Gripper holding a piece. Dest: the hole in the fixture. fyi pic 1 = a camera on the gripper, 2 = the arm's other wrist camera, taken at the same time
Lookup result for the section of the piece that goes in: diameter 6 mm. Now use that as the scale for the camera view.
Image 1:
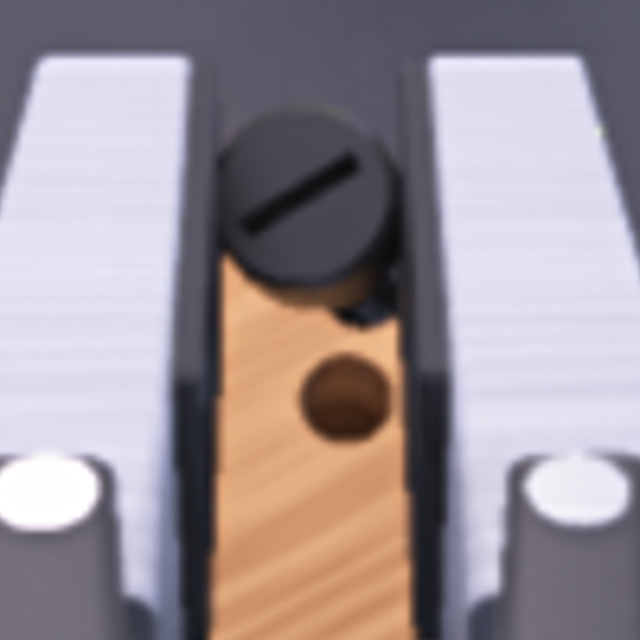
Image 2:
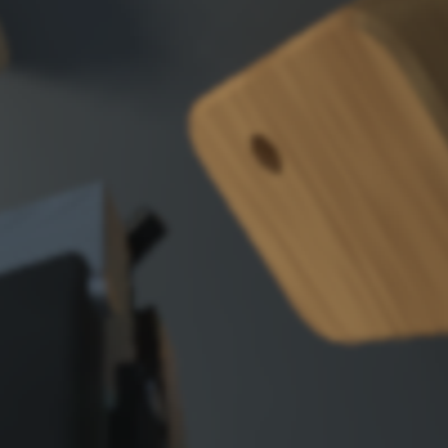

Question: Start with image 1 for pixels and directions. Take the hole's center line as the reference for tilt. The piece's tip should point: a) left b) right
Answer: a
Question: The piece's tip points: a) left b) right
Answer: b
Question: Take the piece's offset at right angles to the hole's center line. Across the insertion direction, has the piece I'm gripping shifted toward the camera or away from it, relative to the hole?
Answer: It has shifted away from the camera.
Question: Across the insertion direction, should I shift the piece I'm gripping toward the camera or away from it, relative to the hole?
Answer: I should shift it toward the camera.
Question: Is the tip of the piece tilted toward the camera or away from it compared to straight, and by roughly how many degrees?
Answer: Away from the camera, 6.0°
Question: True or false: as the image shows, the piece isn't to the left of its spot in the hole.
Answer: True
